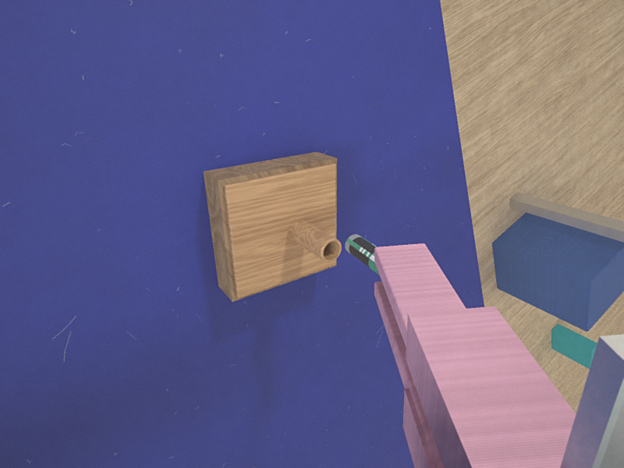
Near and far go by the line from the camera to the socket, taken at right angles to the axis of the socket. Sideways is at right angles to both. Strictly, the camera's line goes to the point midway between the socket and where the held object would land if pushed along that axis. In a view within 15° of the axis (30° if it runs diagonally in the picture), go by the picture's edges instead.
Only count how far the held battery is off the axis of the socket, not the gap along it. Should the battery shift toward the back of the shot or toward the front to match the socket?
Toward the front
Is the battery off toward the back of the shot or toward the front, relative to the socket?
Toward the back
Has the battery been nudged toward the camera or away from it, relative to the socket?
Away from it
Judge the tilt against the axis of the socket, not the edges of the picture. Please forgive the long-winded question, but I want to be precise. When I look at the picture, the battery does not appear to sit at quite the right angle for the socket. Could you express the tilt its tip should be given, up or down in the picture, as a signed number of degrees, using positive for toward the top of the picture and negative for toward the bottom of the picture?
-4°
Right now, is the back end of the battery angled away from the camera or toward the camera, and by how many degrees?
Toward the camera, 6 degrees
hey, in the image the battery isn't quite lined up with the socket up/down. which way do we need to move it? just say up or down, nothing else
down
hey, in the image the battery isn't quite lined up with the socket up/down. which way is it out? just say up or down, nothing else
up
